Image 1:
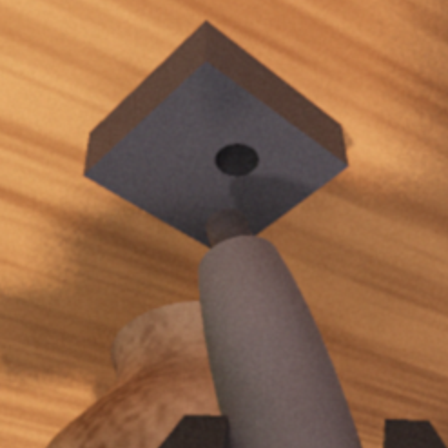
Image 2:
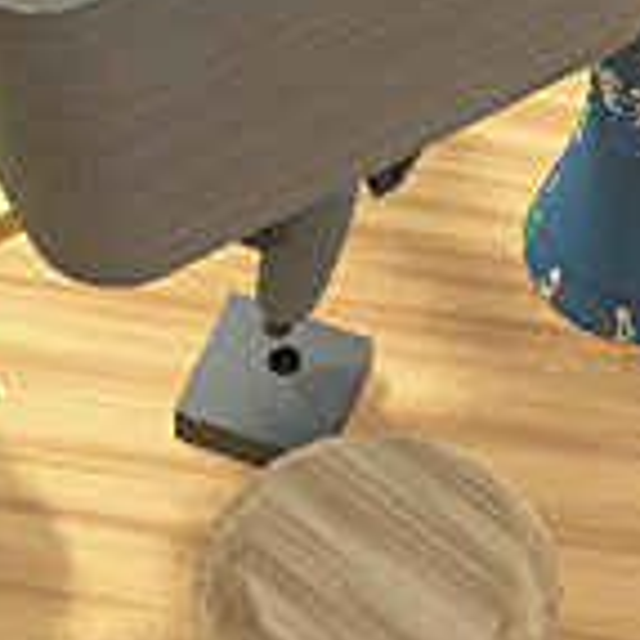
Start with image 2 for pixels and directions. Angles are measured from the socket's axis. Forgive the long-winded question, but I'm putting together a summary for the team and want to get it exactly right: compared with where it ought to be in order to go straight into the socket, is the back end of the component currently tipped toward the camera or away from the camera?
Away

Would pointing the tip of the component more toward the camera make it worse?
Yes

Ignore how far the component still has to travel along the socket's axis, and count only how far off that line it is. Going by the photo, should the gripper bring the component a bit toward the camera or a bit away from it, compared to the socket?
A bit away from the camera, 0.7 mm.

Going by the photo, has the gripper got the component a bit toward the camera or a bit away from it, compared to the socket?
A bit toward the camera, 0.7 mm.

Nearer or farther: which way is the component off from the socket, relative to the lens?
Nearer

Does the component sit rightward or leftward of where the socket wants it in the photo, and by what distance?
Leftward, 1.3 mm

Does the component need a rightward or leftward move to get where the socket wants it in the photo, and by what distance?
Rightward, 1.3 mm

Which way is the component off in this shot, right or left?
It's off to the left.

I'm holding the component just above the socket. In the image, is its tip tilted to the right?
No

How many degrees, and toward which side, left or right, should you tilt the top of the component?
10 degrees, left

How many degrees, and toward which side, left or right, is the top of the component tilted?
10 degrees, right
